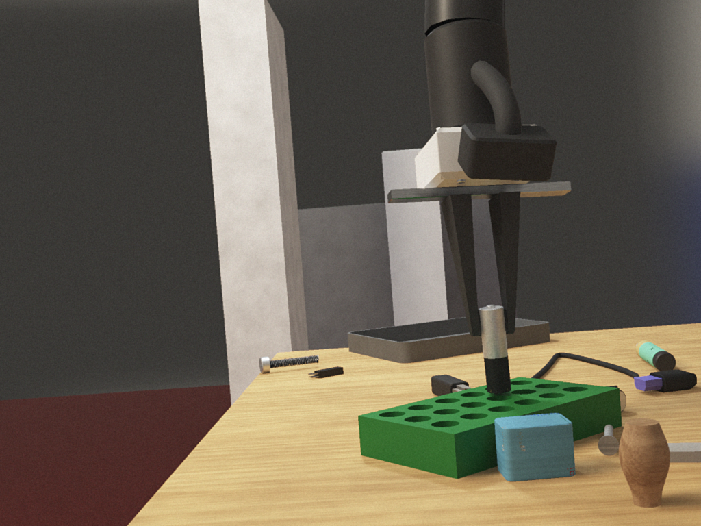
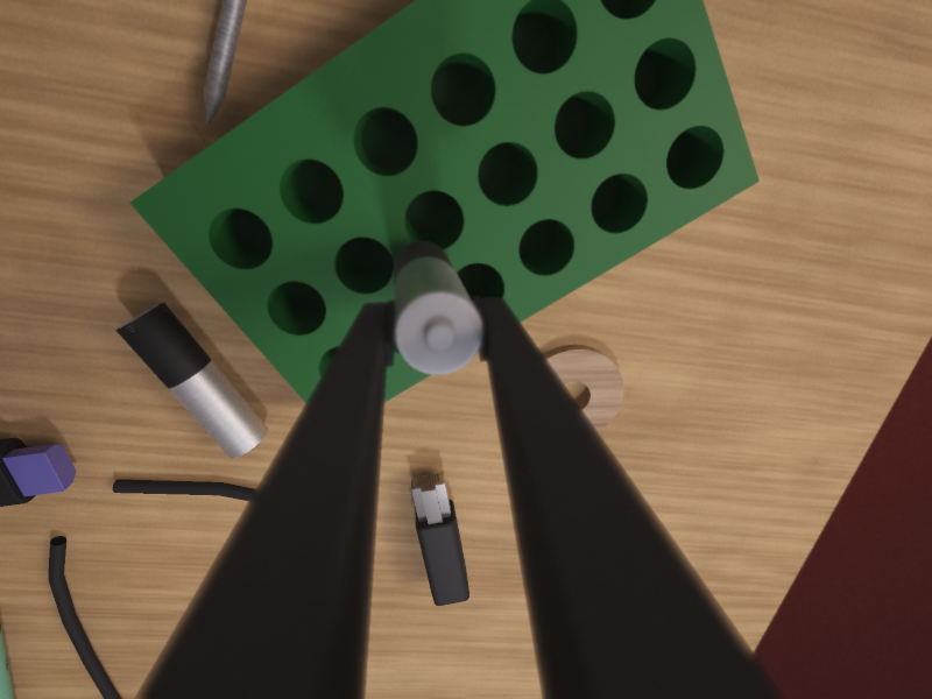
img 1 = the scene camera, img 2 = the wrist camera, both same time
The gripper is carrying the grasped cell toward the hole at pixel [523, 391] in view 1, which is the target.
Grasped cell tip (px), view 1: (499, 391)
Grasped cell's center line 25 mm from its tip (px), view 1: (495, 349)
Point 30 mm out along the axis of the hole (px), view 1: (520, 341)
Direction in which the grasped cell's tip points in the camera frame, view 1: [0.11, 0.99, 0.08]
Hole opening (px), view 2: (364, 266)
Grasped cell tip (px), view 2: (422, 268)
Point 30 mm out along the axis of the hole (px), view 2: (351, 303)
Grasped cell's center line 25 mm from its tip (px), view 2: (428, 294)
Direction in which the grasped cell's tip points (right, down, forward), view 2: [-0.14, -0.37, 0.92]
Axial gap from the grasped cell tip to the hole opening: 1.7 mm
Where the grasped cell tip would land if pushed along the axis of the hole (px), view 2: (421, 267)
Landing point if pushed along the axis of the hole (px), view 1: (499, 394)
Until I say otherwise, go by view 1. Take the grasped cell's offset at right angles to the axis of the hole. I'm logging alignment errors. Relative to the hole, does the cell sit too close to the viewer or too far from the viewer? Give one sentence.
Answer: It sits too close to the viewer.
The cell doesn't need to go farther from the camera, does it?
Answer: Yes, it does.
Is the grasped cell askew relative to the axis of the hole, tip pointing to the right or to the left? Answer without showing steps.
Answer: Right
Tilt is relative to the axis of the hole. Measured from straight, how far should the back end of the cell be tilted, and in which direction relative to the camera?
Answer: 2°, away from the camera
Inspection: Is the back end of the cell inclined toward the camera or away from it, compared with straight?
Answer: The back end is inclined 2° toward the camera.
